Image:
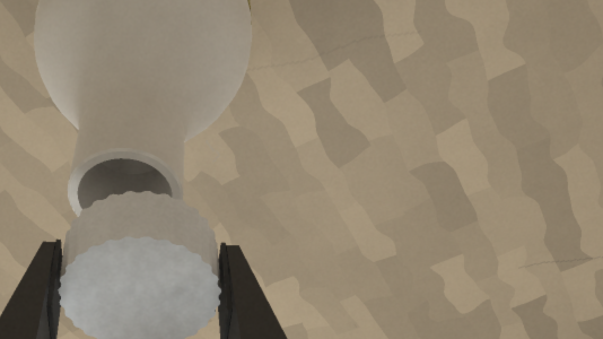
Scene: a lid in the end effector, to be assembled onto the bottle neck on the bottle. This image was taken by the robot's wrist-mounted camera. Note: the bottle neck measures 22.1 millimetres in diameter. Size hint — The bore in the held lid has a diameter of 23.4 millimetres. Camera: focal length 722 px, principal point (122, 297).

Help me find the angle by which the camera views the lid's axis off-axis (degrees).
43°

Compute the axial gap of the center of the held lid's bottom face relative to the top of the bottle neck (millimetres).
14 mm

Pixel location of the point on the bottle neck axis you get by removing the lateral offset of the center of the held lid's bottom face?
(118, 249)

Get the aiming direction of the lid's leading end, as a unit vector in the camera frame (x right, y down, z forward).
[0.03, -0.73, 0.69]

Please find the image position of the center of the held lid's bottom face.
(140, 251)

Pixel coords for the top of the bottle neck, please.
(124, 197)

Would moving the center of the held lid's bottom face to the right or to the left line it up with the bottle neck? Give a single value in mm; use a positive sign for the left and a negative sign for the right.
4

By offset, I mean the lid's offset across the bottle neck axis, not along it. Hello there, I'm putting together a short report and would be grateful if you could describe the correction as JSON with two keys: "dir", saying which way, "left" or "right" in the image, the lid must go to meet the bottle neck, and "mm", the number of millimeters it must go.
{"dir": "left", "mm": 4}

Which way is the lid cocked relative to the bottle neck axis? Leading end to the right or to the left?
Left

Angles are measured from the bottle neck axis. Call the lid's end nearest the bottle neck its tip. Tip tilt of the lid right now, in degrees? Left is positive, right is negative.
+2°

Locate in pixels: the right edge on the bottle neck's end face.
(180, 202)

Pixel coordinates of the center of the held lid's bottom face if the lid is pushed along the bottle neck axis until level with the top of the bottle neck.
(144, 198)
